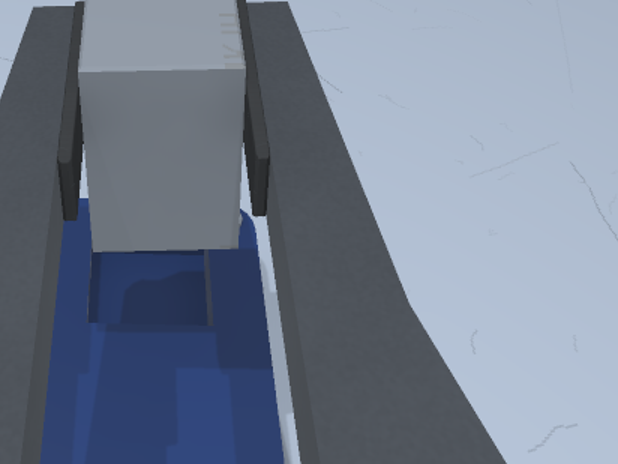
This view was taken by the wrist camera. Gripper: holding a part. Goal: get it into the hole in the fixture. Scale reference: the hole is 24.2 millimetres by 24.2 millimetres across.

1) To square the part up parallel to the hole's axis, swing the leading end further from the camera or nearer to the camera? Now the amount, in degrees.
1 degree further

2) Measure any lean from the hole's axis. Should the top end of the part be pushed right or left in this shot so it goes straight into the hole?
Right.

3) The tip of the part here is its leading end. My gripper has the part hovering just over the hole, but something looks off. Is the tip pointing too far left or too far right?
Too far right.

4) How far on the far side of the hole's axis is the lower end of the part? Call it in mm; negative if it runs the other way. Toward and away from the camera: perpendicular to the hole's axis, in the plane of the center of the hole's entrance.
-11

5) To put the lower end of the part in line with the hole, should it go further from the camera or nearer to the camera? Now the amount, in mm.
11 mm further

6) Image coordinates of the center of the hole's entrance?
(150, 273)

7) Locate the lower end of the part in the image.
(164, 199)

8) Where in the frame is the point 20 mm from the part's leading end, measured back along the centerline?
(162, 109)

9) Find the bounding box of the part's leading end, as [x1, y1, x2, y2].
[96, 153, 234, 251]

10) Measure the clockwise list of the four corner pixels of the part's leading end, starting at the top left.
(101, 156), (225, 153), (234, 248), (96, 251)

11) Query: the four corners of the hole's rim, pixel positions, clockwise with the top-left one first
(92, 226), (206, 229), (213, 325), (86, 322)

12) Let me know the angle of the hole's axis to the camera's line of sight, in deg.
40

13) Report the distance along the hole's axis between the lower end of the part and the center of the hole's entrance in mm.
33 mm

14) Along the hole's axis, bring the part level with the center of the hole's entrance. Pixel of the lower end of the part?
(154, 321)
